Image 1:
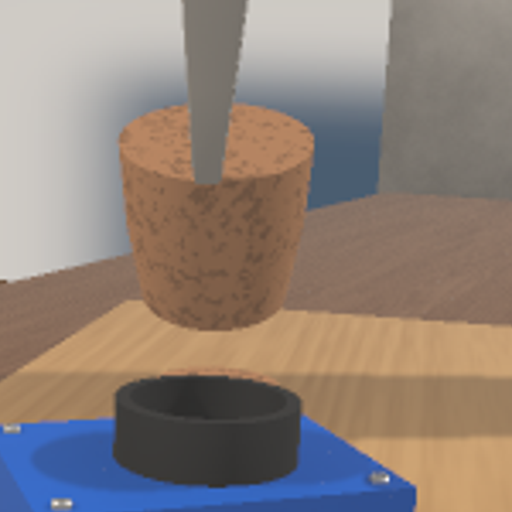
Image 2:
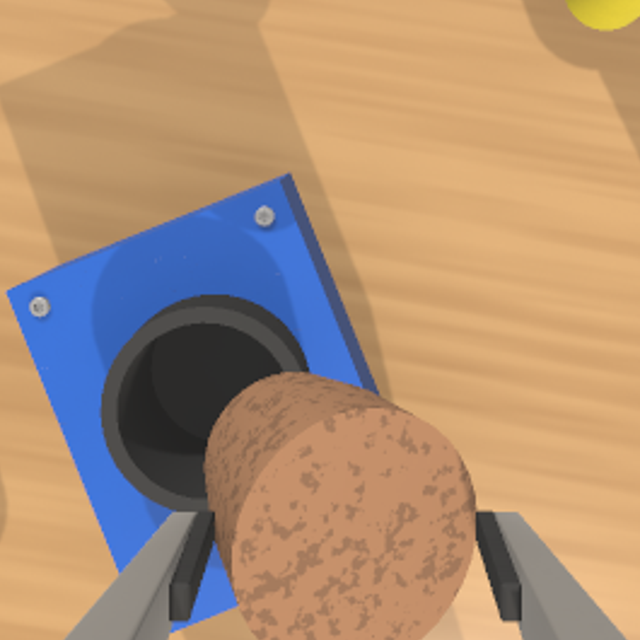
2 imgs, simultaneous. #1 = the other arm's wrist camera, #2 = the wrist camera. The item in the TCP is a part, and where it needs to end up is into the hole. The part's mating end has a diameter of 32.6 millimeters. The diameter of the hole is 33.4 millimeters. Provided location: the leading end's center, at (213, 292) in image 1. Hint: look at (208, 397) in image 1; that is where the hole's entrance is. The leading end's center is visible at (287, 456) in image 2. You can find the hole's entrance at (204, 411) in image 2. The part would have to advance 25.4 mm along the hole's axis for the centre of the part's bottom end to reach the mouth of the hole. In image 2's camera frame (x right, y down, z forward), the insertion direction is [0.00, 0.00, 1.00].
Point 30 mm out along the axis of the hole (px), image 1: (214, 256)
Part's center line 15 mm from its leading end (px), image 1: (214, 222)
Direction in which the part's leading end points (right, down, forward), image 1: [0.01, 0.84, 0.55]
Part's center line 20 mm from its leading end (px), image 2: (330, 505)
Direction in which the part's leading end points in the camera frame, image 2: [-0.36, -0.02, 0.93]
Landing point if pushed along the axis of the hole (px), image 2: (295, 408)
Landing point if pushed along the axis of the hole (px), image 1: (208, 420)

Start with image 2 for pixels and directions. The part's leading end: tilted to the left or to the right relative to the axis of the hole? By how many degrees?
20° left

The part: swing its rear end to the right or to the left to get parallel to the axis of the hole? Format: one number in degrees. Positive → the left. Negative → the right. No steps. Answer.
+20

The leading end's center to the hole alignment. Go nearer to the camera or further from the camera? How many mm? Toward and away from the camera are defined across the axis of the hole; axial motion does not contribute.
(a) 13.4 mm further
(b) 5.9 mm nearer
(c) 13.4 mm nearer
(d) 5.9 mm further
d

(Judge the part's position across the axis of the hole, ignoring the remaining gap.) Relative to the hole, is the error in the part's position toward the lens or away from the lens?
Toward the lens

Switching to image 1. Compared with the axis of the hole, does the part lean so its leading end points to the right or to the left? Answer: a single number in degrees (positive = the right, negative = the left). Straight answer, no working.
+1

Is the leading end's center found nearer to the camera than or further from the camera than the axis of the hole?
Nearer
